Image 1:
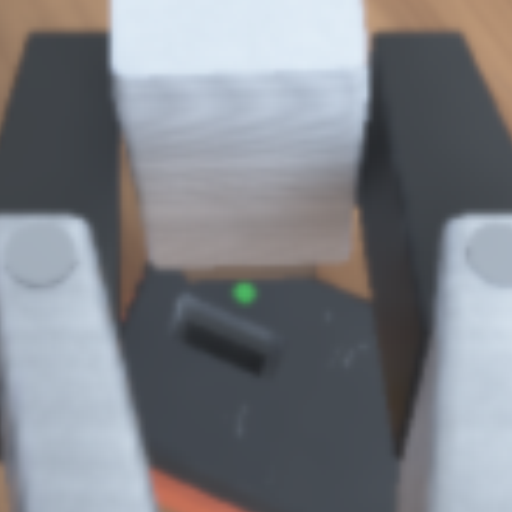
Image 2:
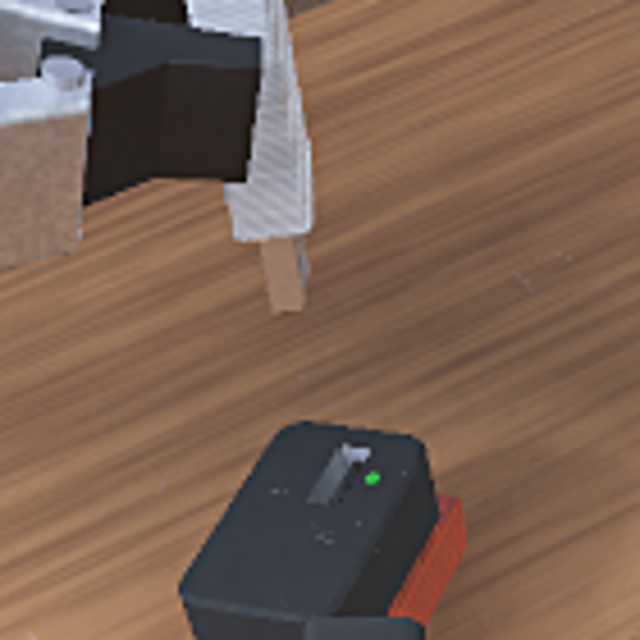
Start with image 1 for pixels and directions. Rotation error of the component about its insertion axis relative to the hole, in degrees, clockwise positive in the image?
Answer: -24
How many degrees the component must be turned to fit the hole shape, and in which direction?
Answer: 24° clockwise
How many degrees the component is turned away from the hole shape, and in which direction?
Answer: 24° counterclockwise
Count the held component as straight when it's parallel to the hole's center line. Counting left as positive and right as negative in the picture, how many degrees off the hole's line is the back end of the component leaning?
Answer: 5°
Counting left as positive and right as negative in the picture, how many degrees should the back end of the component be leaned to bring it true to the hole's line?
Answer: -5°
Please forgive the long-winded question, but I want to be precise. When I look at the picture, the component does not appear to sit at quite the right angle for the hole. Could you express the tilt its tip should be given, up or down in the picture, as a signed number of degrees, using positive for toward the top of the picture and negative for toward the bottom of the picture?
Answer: +2°
